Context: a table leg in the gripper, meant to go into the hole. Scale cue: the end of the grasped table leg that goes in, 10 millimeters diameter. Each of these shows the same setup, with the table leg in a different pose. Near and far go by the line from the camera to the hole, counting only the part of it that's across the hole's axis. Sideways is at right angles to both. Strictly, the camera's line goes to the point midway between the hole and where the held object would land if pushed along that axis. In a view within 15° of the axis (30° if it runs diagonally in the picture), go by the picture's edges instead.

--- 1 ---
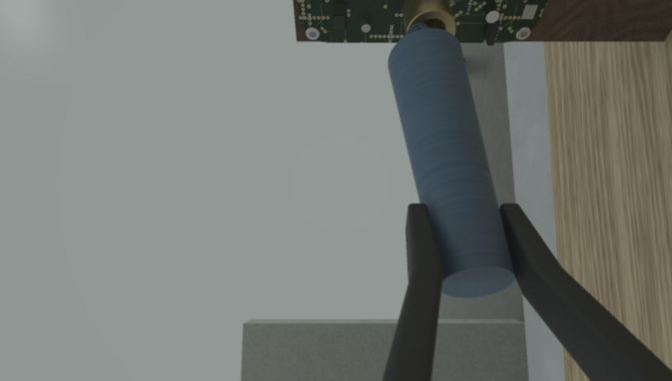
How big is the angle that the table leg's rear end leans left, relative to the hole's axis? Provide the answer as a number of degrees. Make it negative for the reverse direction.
-1
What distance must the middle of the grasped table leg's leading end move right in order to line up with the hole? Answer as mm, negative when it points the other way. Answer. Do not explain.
4.6
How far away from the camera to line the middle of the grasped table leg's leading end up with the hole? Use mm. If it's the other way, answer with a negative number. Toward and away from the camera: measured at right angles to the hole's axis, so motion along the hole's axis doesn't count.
2.4
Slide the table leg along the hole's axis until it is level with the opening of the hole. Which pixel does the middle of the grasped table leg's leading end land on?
x=417, y=31
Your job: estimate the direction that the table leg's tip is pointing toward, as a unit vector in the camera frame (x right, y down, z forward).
[-0.03, -0.79, 0.61]

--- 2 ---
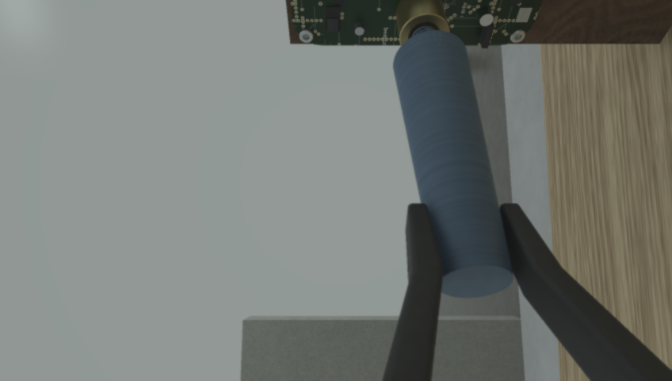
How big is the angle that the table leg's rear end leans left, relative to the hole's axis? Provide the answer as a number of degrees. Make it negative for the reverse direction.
0
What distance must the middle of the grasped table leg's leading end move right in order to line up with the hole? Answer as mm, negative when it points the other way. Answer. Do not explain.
0.0
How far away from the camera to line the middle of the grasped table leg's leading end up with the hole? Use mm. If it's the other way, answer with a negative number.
0.0
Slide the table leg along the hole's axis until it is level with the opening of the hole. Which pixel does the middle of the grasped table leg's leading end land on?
x=424, y=36
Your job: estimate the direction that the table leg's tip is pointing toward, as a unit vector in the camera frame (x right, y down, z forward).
[0.00, -0.79, 0.62]

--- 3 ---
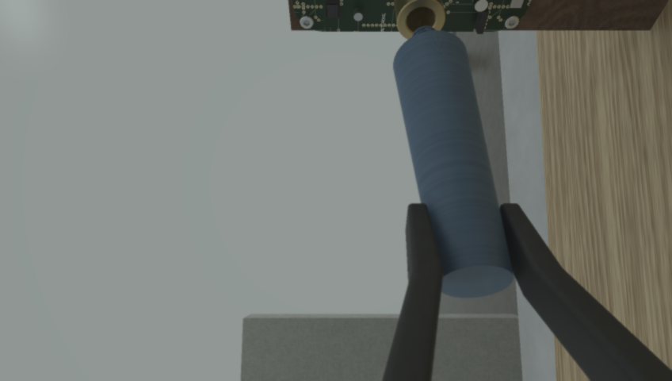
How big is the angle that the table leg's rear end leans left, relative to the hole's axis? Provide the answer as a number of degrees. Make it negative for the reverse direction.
0
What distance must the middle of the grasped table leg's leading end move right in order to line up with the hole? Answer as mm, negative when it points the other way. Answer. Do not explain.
-0.1
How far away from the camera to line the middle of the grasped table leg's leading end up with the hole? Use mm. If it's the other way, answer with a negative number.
-0.6
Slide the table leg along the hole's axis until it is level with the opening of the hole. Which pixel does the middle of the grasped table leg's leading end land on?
x=421, y=22
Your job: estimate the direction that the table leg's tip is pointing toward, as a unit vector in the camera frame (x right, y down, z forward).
[0.00, -0.79, 0.62]

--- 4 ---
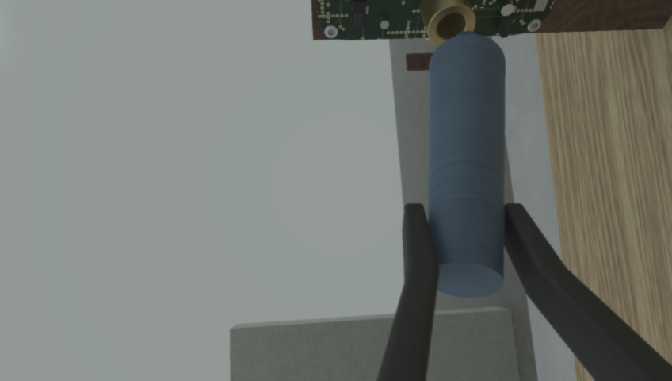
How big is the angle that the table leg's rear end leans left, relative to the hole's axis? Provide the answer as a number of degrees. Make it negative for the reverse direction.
12
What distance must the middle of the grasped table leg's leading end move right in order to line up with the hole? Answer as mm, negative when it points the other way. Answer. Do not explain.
-2.9
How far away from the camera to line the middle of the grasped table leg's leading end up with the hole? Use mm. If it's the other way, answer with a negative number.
-2.3
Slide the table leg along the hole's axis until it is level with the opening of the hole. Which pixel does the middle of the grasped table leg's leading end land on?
x=460, y=28
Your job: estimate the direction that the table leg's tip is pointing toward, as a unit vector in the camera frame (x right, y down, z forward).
[0.18, -0.76, 0.62]

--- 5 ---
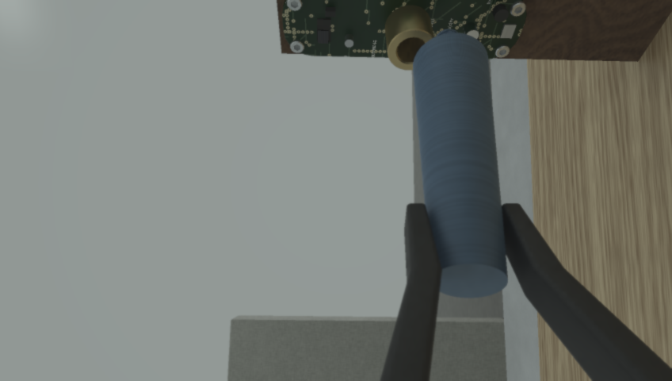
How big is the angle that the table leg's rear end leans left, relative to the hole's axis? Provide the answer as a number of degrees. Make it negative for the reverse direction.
5
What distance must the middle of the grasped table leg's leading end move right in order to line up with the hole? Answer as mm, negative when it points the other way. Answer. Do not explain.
-13.8
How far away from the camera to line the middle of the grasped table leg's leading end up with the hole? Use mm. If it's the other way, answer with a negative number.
0.8
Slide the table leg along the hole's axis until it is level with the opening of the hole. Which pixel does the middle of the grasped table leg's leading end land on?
x=447, y=39
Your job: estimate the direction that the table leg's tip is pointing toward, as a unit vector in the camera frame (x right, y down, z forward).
[0.10, -0.77, 0.62]

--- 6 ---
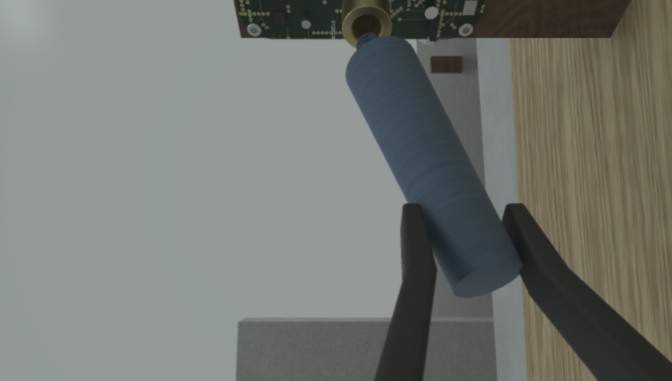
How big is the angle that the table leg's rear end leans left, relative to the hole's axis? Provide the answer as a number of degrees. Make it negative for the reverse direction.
-14
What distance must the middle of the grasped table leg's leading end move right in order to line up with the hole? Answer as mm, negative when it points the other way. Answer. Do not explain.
-0.1
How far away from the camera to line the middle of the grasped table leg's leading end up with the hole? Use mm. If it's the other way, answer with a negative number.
-3.2
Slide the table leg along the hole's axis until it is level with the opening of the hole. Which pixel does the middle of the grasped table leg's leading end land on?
x=367, y=36
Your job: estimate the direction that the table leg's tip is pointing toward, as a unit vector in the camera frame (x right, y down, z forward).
[-0.24, -0.75, 0.61]

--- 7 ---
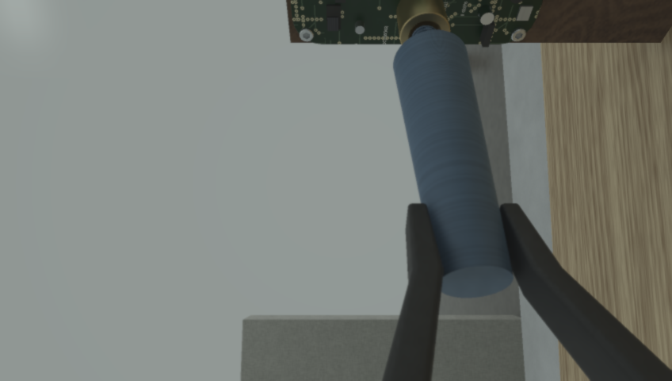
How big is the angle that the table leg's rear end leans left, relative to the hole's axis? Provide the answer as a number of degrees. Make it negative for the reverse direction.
0
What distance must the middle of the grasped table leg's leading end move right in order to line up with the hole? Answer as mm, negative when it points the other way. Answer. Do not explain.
0.2
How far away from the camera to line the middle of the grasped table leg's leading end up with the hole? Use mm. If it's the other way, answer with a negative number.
-0.2
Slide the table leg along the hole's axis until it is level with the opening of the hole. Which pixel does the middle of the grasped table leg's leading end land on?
x=424, y=36
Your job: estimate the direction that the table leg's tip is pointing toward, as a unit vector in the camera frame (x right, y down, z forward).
[0.00, -0.79, 0.62]

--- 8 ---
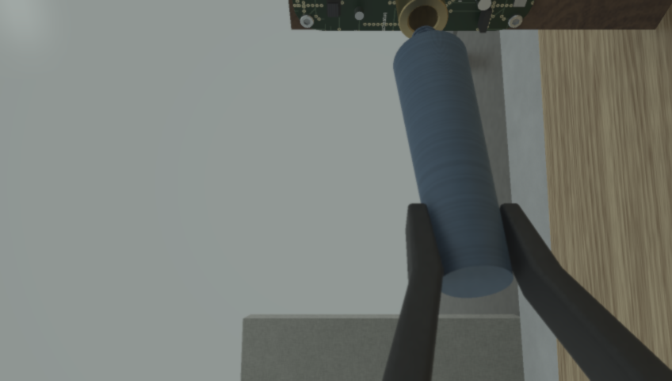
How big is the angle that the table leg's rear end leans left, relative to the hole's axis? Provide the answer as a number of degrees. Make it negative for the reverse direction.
0
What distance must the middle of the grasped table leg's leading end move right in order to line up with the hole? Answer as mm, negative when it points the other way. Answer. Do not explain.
0.9
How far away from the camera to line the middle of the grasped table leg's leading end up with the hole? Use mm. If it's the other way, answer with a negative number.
-2.2
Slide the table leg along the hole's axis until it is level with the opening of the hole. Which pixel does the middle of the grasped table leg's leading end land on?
x=422, y=25
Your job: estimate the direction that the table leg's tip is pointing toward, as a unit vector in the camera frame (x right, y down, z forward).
[0.00, -0.79, 0.62]
